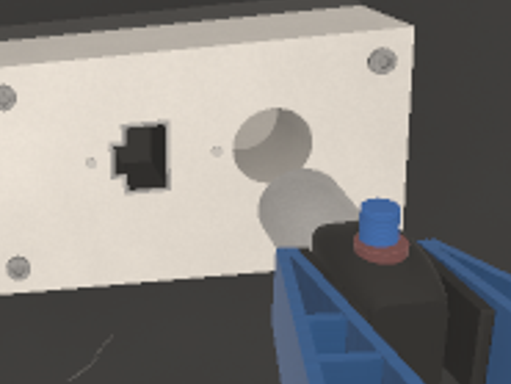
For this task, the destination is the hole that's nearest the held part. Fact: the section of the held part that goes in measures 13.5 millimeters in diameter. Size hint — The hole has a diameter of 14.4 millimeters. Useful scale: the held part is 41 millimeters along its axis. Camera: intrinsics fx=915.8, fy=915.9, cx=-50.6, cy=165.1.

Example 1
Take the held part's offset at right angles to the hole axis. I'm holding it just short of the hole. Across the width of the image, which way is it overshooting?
To the left.
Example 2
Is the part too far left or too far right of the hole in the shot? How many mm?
Left, 0.8 mm
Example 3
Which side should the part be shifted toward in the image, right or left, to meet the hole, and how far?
Right, 0.8 mm
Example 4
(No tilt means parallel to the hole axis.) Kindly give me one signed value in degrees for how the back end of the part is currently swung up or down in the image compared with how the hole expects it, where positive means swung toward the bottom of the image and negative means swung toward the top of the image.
+5°
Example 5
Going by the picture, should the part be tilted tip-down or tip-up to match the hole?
tip-down
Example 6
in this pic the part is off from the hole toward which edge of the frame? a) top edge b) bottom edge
b
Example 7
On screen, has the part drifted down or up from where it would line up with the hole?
Down
